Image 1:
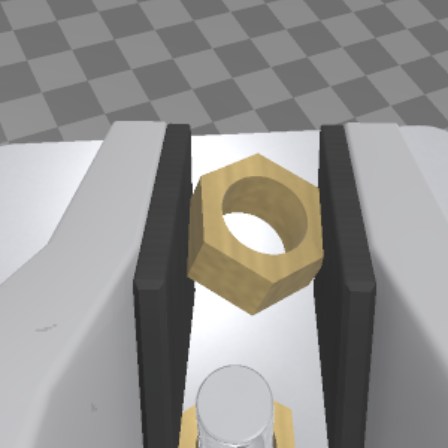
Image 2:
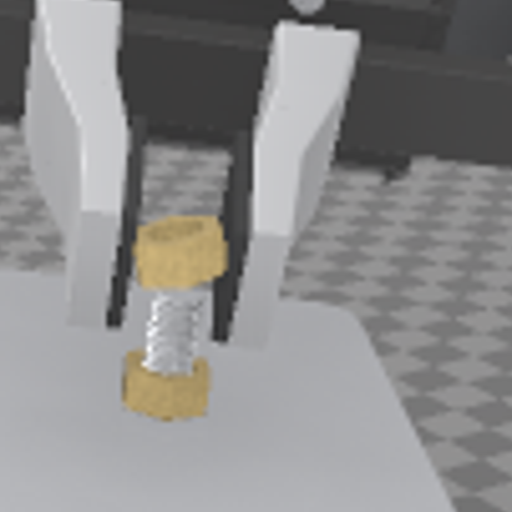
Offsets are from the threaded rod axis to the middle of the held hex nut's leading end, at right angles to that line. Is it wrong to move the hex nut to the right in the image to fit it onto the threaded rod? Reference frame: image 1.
Yes
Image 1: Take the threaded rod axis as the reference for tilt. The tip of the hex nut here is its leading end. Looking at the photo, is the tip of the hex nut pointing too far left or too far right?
It's pointing too far left.
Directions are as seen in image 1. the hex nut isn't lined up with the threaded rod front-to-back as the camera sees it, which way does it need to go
forward, toward the camera
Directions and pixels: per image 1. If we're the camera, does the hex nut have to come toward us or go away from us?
toward us
